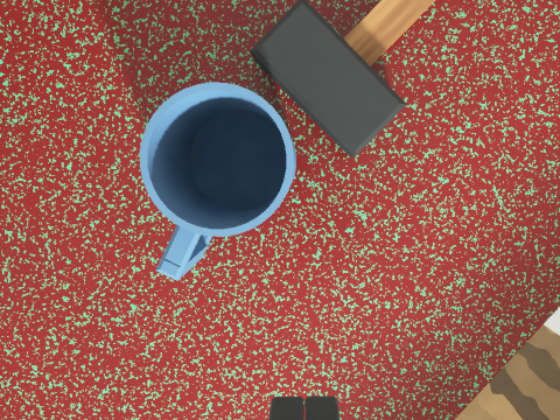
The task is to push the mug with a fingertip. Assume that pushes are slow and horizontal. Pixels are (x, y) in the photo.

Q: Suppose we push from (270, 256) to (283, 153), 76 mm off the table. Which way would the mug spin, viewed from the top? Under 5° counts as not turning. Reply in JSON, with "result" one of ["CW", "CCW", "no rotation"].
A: {"result": "CCW"}
